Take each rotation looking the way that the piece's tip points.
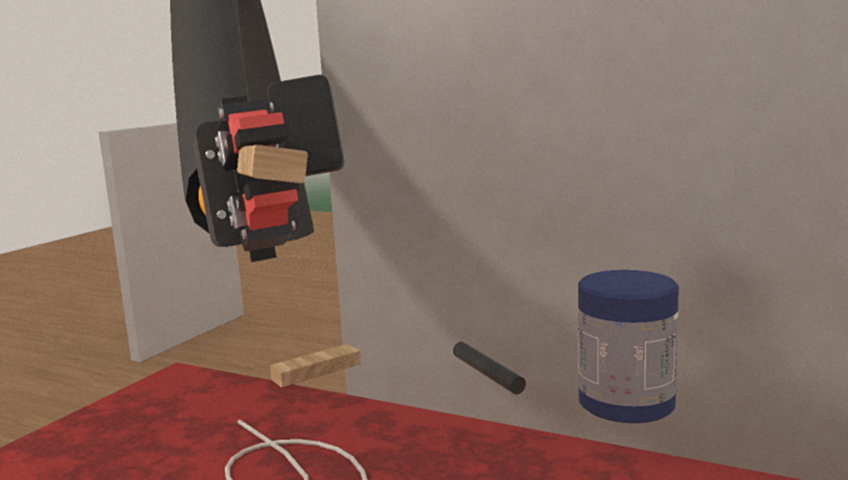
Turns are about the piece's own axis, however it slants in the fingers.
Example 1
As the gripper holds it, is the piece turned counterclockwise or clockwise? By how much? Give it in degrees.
Counterclockwise, 15.6 degrees

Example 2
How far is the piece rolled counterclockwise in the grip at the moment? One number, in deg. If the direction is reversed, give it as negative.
15.6
